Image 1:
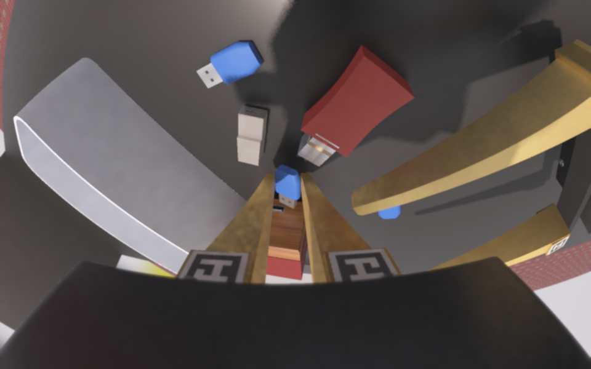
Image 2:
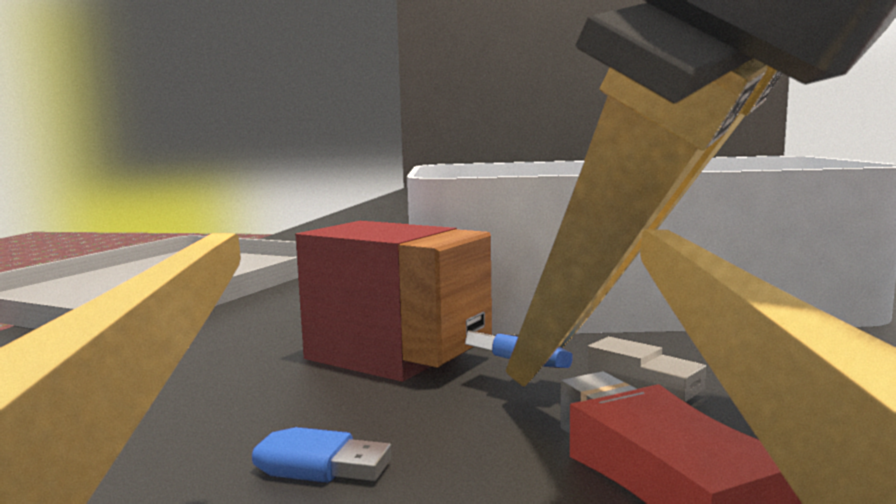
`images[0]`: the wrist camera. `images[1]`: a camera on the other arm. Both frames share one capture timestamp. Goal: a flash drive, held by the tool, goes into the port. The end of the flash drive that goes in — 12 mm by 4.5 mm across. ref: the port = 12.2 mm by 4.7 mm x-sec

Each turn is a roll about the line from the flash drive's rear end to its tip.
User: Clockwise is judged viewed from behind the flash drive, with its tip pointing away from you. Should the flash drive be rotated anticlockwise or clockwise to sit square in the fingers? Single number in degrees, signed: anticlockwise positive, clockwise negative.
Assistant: +31.7
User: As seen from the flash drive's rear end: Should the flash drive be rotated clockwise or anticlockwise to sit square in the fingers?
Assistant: Anticlockwise
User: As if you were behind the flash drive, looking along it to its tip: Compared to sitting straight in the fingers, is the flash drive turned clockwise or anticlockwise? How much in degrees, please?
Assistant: 31.7° clockwise
